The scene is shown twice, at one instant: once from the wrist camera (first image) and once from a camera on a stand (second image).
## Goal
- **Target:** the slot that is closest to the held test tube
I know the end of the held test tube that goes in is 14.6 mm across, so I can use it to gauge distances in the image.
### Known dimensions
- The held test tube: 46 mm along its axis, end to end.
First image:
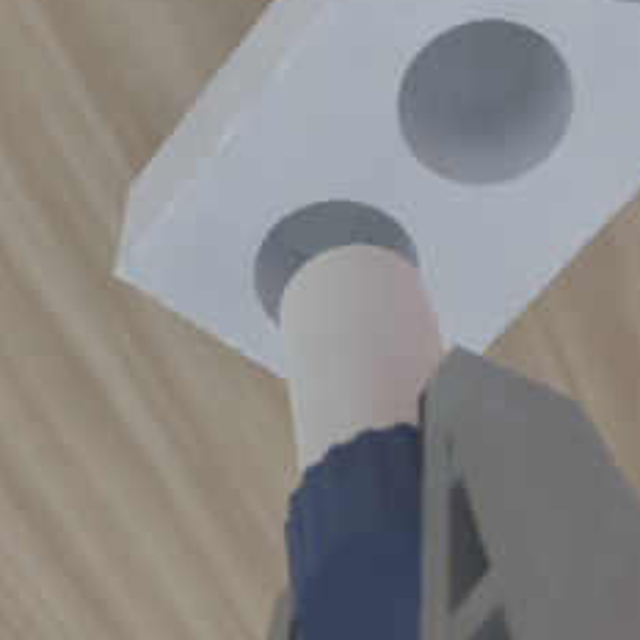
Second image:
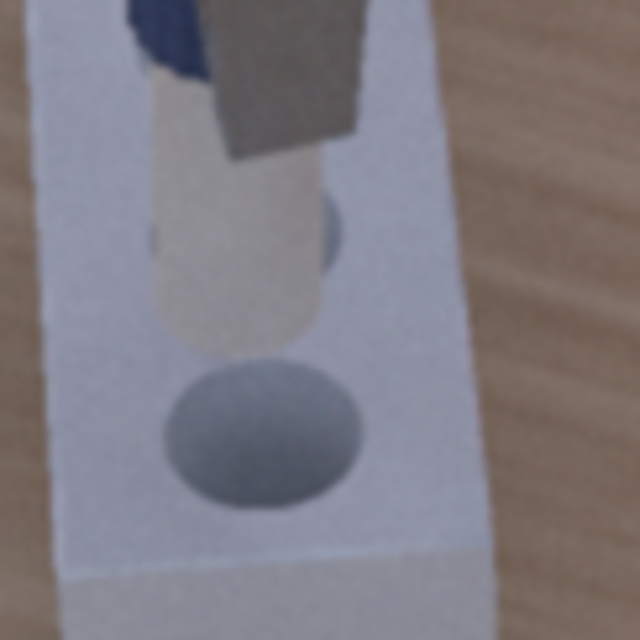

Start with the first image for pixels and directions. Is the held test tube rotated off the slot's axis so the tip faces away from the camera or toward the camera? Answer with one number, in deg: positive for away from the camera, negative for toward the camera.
1
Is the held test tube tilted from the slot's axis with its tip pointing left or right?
Left
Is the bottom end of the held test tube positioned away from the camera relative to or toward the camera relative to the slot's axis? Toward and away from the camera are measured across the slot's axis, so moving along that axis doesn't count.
Toward
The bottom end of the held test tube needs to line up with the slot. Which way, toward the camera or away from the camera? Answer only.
Away
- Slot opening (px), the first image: (337, 275)
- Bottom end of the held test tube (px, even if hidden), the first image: (354, 307)
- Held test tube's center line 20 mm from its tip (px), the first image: (378, 418)
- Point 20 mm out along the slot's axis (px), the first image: (343, 377)
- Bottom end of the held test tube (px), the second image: (239, 304)
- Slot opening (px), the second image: (263, 434)
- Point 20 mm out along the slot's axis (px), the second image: (255, 285)
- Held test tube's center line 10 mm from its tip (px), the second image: (238, 223)
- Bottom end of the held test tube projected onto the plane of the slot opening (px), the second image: (245, 402)
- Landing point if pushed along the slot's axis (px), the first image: (348, 242)
